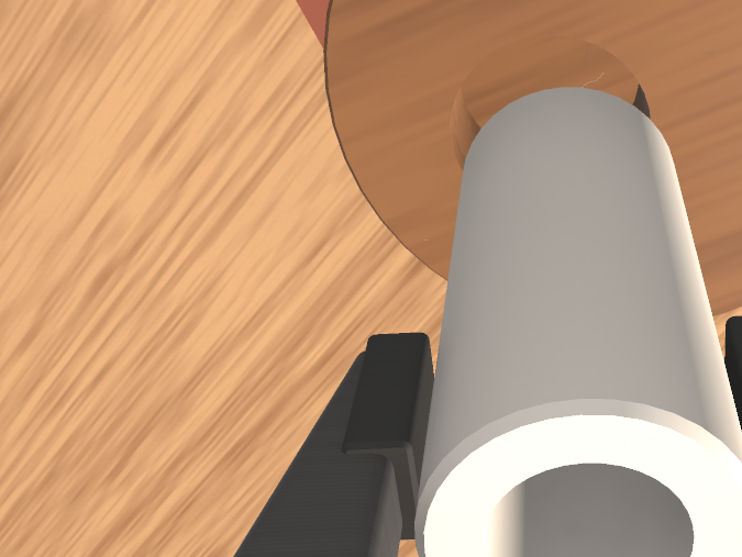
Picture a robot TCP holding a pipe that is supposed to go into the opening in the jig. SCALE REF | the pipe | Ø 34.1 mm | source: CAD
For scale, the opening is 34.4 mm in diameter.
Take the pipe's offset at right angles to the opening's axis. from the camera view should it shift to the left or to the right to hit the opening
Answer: to the left

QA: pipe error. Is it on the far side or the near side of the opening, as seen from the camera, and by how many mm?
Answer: Far side, 2.7 mm
